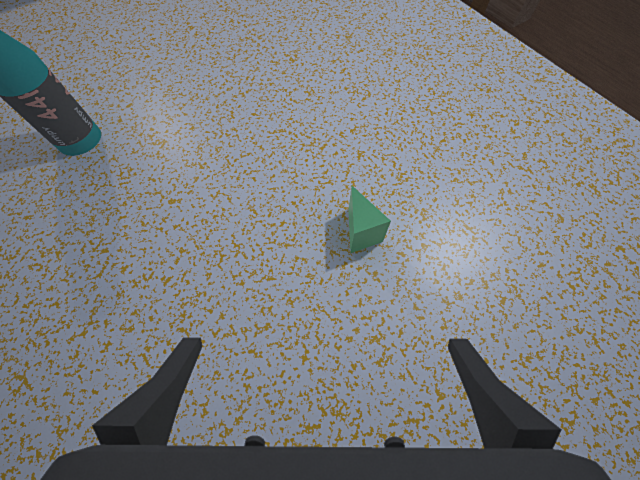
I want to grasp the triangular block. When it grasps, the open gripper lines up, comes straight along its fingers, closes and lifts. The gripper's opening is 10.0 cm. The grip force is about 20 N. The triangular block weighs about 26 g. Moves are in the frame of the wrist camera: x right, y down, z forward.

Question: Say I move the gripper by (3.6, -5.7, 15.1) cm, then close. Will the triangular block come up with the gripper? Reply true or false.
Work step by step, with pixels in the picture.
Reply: Open fingertips: (306, 221) and (421, 221)
Their height above the table: 2.2 cm
Way in: clear.
The fingers overlap it by 2.7 cm from their tips.
Width at the pads: 3.0 cm
Once gripped, the pads press on it head-on.
Weight: about 26 g
Center of mass: (362, 224)
The pads can hold that.
Answer: true

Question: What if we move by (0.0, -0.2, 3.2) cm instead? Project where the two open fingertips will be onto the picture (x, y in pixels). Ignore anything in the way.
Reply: (224, 316) and (423, 317)

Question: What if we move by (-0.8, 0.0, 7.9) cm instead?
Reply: (233, 303) and (387, 303)

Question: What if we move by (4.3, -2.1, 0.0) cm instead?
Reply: (306, 290) and (554, 291)

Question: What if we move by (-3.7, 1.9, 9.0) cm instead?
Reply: (195, 327) and (341, 328)
